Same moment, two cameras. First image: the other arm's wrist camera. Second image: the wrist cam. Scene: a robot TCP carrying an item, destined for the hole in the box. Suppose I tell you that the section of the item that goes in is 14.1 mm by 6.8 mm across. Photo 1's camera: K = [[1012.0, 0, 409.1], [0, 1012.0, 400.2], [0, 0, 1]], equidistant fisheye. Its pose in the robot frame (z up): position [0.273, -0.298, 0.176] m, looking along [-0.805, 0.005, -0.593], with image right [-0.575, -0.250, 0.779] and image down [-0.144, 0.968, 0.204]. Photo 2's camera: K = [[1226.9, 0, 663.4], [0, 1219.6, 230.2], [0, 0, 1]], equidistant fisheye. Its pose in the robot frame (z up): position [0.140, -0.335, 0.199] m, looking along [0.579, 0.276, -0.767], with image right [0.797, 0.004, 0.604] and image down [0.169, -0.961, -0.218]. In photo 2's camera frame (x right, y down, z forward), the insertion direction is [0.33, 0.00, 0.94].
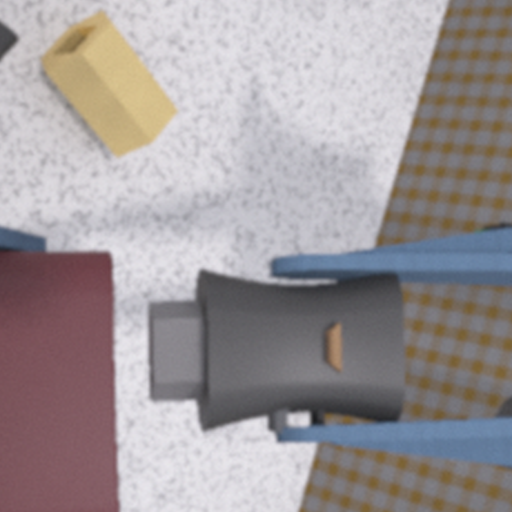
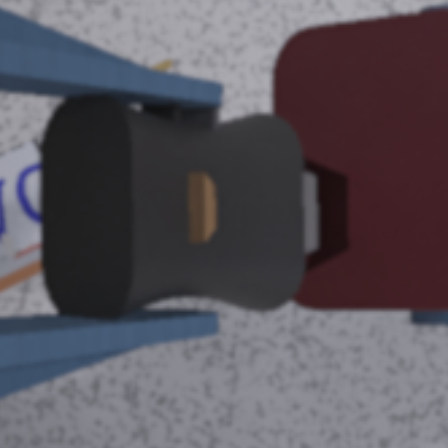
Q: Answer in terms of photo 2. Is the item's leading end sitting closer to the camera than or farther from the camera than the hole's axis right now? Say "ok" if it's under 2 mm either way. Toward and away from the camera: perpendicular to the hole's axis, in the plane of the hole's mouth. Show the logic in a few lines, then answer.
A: Photo 2: tip at (294, 213), hole at (322, 213)
Photo 1: tip at (150, 351), hole at (105, 352)
Let g be the gap along the axis, d the offset away from photo 2's camera, and s the offset downward in photo 2
s ≈ 0.0 mm
In photo 2 it looks 3.4 mm out along the axis: 0.57 g + 0.82 d = 3.4
In photo 1 it looks 6.1 mm out along the axis: 1.0 g - 0.05 d = 6.1
Solving: g = 6.1 mm, d = -0.1 mm
Final answer: ok
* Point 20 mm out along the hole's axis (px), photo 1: (249, 349)
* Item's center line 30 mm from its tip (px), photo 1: (360, 347)
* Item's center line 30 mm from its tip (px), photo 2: (115, 209)
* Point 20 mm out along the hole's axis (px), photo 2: (218, 211)
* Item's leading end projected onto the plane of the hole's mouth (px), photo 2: (323, 213)
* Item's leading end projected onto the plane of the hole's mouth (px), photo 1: (106, 352)
